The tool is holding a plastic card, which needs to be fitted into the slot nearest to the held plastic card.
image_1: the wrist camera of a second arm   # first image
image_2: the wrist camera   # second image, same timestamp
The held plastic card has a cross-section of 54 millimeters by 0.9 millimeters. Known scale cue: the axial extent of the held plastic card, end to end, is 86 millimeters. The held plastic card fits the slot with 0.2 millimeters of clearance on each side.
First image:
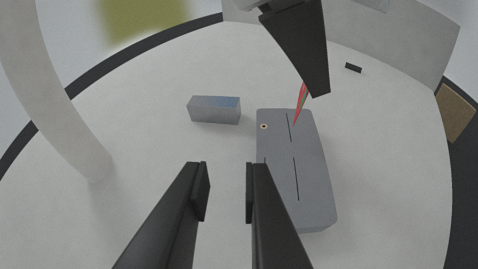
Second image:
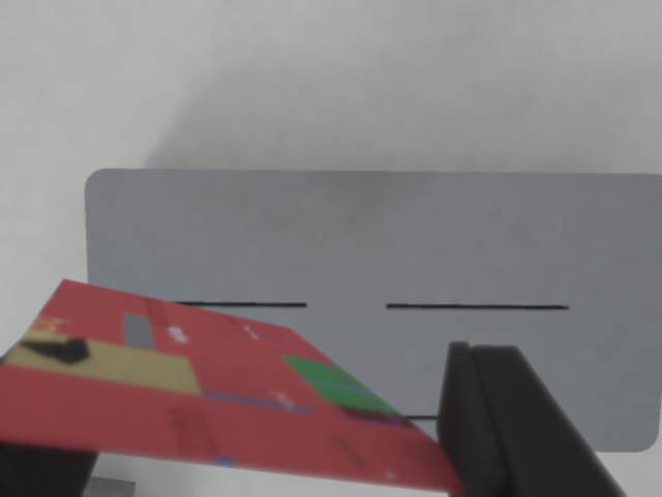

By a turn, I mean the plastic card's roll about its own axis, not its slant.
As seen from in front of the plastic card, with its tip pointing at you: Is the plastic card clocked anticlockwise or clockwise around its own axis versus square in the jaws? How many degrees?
Anticlockwise, 16°
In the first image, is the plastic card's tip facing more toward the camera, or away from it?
Away
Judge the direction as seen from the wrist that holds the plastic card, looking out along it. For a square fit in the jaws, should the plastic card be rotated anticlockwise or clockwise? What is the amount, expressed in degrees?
Anticlockwise, 16°
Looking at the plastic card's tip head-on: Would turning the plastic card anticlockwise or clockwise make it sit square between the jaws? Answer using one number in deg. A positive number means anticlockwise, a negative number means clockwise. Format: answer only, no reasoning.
-16
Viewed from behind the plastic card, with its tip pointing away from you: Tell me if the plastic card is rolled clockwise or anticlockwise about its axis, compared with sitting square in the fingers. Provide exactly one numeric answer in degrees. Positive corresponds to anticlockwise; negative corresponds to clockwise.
-16
